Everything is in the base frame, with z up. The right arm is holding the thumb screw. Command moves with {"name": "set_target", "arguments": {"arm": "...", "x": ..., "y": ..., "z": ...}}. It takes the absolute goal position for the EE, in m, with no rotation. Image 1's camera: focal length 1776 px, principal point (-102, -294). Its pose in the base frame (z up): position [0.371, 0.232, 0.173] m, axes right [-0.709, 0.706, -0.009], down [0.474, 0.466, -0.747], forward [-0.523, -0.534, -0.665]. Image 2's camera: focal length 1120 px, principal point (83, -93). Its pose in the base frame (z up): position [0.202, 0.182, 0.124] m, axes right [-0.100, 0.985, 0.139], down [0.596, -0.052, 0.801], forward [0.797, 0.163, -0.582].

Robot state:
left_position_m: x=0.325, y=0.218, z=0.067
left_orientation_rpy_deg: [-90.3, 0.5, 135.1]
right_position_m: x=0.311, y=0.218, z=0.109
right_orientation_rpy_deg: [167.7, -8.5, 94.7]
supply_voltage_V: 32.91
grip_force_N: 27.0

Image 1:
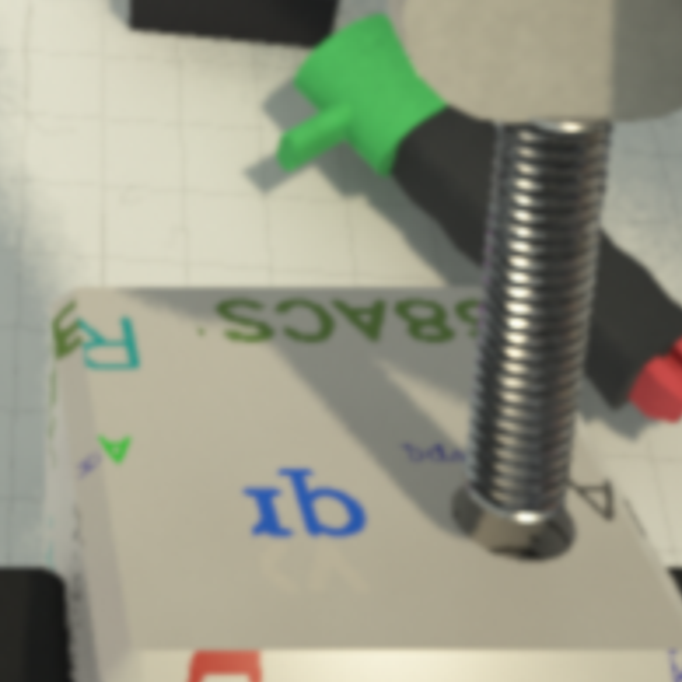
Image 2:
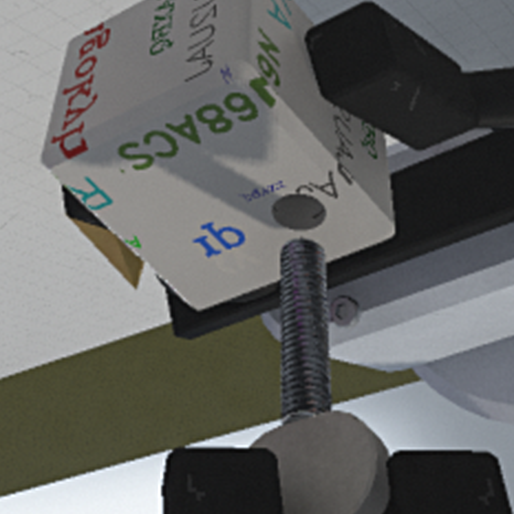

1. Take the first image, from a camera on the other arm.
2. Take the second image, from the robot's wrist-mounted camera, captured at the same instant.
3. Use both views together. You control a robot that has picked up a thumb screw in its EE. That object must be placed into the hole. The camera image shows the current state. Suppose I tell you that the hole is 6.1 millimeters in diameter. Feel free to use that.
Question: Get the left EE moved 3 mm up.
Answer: {"name": "set_target", "arguments": {"arm": "left", "x": 0.325, "y": 0.218, "z": 0.070}}

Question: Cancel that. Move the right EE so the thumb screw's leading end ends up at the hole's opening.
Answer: {"name": "set_target", "arguments": {"arm": "right", "x": 0.310, "y": 0.218, "z": 0.105}}
